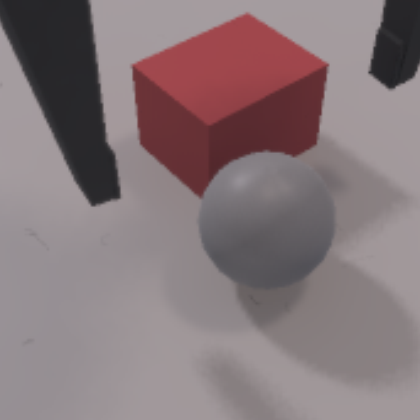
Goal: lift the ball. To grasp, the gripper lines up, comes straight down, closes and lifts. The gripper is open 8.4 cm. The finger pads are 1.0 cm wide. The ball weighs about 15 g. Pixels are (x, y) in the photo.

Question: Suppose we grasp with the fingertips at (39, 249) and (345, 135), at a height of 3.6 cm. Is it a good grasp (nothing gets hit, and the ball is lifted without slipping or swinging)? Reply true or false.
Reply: false
